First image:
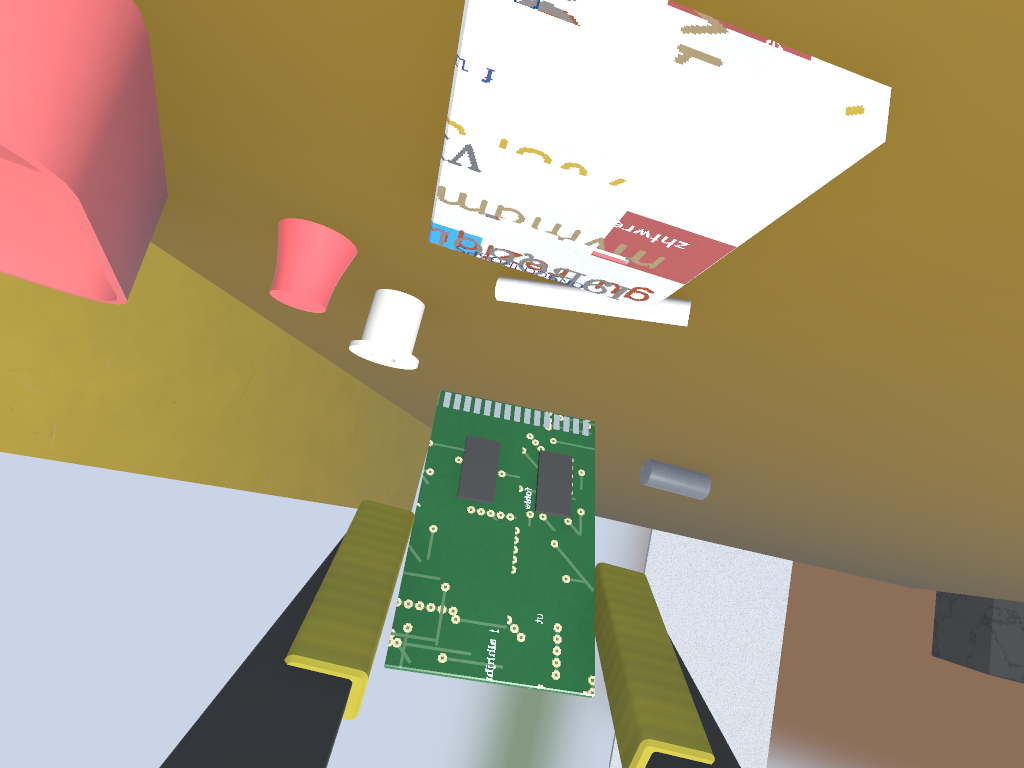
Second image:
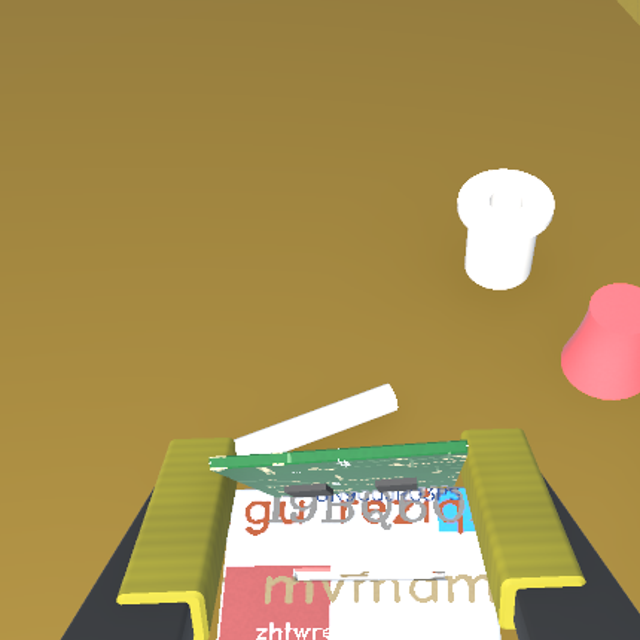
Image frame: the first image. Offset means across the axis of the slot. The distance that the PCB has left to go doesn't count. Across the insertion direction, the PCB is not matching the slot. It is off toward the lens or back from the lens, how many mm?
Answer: Toward the lens, 1.0 mm.

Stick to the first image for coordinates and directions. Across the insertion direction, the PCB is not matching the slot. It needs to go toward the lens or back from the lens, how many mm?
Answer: Back from the lens, 1.0 mm.

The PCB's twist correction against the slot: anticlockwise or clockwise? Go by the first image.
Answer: The twist correction is clockwise.

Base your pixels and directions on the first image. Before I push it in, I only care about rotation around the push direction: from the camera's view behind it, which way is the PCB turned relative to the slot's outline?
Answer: Counterclockwise

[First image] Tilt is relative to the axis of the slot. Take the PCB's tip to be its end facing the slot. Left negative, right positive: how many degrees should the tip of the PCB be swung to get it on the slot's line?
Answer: 6°

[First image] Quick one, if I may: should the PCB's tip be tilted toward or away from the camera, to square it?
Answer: Toward

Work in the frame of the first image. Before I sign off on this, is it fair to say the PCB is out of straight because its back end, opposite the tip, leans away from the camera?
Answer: No

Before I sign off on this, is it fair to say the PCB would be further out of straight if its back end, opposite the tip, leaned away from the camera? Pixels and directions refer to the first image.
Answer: No
